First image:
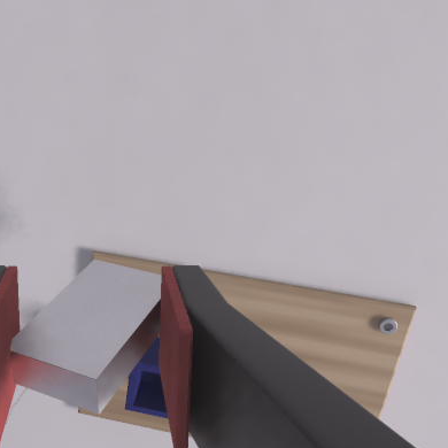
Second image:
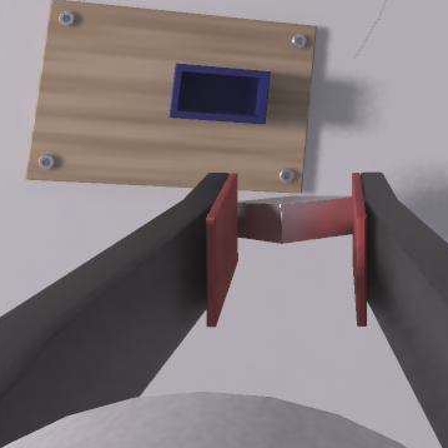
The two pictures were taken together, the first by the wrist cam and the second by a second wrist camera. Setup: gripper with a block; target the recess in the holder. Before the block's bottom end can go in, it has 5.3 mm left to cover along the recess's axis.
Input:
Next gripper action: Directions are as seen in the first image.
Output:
Swing the block's tail end 14.8° right and 12.6° closer to the camera, pivoting on its tip. Turn it 6.0° clockwise, as seen from its tail end. Move the block 17.8 mm right and 30.6 mm farther from the camera. Then slide it straight in.

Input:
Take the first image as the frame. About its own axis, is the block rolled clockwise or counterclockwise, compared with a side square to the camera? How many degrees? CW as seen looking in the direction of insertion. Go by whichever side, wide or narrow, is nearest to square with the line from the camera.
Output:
35.5° counterclockwise
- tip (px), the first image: [135, 284]
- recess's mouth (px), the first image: [180, 397]
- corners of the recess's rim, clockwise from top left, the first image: [137, 369], [230, 388], [223, 424], [132, 405]
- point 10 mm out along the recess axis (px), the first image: [176, 421]
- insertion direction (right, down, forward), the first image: [0.21, -0.38, 0.90]
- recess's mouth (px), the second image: [220, 94]
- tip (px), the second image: [261, 215]
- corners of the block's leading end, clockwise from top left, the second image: [225, 202], [294, 195], [295, 227], [226, 235]
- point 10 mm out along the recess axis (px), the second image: [222, 95]
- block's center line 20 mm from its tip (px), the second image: [292, 217]
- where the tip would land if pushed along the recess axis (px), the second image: [259, 211]
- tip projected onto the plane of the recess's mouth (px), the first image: [138, 274]

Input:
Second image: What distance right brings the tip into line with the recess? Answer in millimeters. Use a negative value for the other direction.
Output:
-11.6

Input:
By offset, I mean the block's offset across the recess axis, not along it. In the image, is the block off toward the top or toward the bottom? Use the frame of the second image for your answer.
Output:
Bottom

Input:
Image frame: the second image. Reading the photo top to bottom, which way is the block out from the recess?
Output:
Toward the bottom
